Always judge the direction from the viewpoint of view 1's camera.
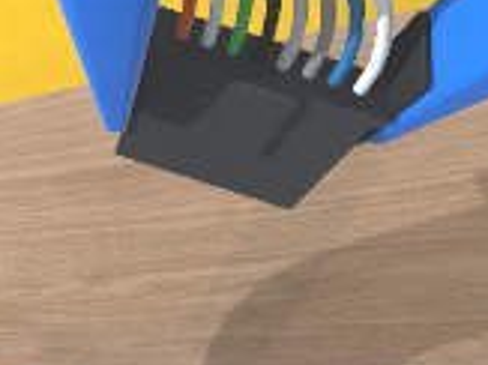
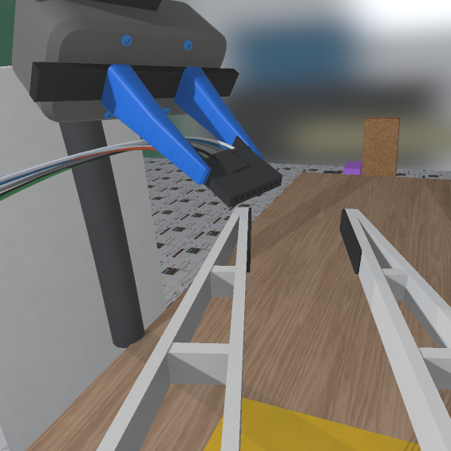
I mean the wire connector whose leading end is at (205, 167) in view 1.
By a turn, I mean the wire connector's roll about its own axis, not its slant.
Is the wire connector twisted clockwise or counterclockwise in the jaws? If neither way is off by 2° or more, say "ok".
Clockwise
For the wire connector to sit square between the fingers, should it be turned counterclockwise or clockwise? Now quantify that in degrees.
Counterclockwise, 14°
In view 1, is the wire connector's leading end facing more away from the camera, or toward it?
Away
